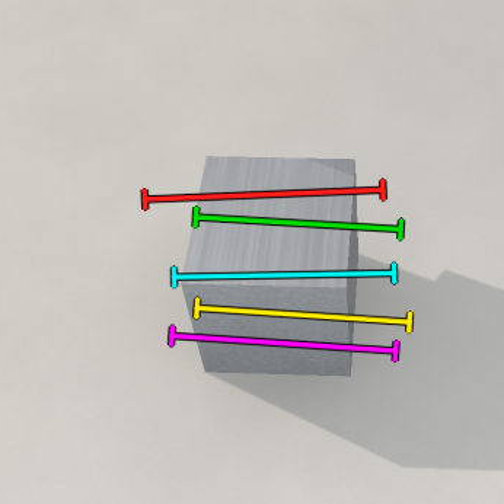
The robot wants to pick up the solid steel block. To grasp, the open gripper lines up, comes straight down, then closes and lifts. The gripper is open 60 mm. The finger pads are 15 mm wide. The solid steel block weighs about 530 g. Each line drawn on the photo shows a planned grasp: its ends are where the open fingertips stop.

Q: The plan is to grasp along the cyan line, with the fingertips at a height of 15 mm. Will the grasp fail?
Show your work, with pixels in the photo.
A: Open fingertips: (174, 277) and (394, 273)
Way in: clear.
The fingers overlap it by 25 mm from their tips.
Width at the pads: 39 mm
Once gripped, the pads press on it head-on.
Weight: about 530 g
Center of mass: (279, 267), 1 mm horizontally from the middle of where it's gripped
The pads can hold that.
Answer: No
